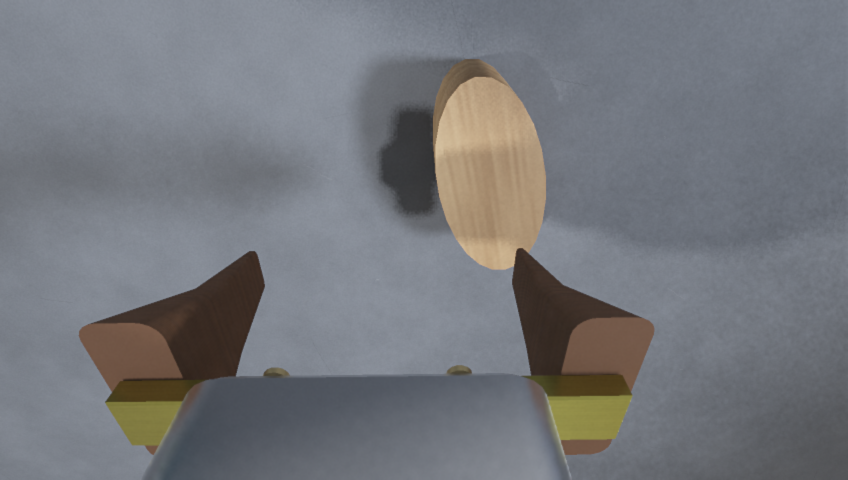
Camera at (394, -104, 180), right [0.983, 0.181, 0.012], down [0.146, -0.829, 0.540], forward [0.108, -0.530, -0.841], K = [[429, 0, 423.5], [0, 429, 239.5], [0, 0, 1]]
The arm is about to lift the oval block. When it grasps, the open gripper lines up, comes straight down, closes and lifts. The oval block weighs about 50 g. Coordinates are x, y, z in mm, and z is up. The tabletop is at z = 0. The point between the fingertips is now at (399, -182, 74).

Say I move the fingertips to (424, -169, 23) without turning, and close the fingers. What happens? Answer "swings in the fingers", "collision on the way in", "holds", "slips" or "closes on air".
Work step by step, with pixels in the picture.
Open fingertips: (366, 173) and (560, 172)
Their height above the table: 23 mm
Way in: clear.
The fingers overlap it by 9 mm from their tips.
Width at the pads: 41 mm
Once gripped, the pads press on it head-on.
Weight: about 50 g
Center of mass: (486, 168), 1 mm horizontally from the middle of where it's gripped
The pads can hold that.
Answer: holds
